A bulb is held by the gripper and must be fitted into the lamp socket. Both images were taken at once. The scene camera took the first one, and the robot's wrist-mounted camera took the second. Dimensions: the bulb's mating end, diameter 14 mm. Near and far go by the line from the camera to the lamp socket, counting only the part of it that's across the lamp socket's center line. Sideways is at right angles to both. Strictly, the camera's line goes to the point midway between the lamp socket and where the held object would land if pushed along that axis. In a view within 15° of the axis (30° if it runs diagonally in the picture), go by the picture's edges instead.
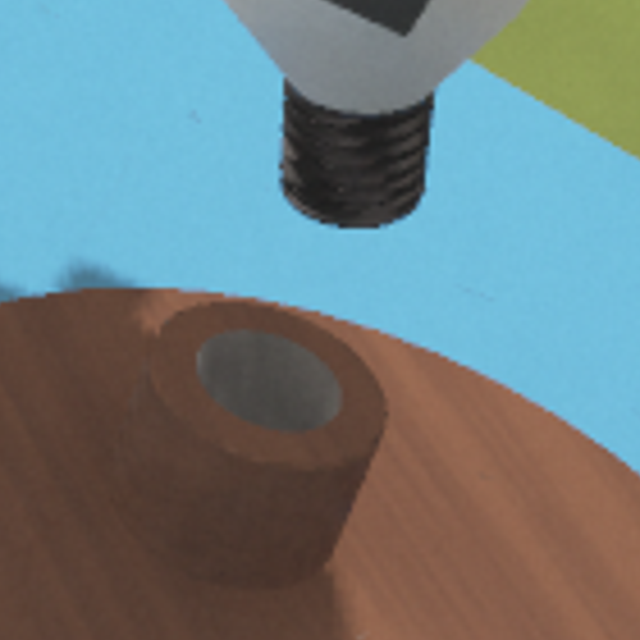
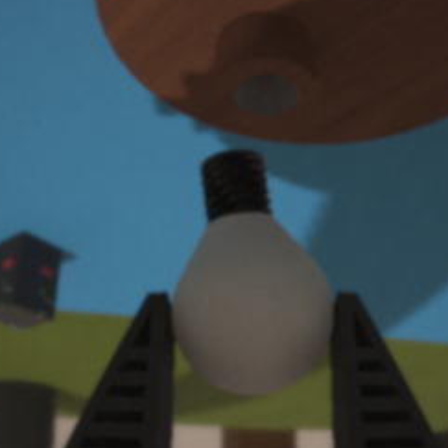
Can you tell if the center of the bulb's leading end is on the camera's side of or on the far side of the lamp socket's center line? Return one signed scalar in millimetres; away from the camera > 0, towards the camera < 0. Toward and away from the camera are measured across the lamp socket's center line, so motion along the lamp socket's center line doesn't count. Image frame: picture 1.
+7.7

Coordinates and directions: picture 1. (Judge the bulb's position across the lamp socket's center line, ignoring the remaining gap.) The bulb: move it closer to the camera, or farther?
Closer

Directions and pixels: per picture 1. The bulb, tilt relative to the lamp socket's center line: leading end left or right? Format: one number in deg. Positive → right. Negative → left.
+12.3

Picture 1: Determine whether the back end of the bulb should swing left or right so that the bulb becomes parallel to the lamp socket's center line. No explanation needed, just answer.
right
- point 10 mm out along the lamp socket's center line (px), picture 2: (267, 128)
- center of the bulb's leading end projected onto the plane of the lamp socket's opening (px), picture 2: (232, 96)
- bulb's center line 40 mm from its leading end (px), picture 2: (257, 352)
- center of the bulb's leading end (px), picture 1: (351, 187)
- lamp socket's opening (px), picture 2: (266, 95)

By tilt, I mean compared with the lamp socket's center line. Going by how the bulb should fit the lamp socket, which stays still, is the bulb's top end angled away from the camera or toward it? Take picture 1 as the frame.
The top end is angled 5.7 degrees toward the camera.

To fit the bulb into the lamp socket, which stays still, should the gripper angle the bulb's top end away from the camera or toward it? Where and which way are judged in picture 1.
Angle the top end 5.7 degrees away from the camera.
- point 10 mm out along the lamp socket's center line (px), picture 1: (297, 302)

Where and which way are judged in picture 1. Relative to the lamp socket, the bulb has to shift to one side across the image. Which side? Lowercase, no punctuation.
left

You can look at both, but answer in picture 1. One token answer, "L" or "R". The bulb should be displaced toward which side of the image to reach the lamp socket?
L
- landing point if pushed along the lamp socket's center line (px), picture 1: (293, 338)
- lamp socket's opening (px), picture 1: (268, 379)
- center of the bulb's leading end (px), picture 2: (231, 162)

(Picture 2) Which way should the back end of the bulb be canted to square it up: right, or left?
It should be canted left.
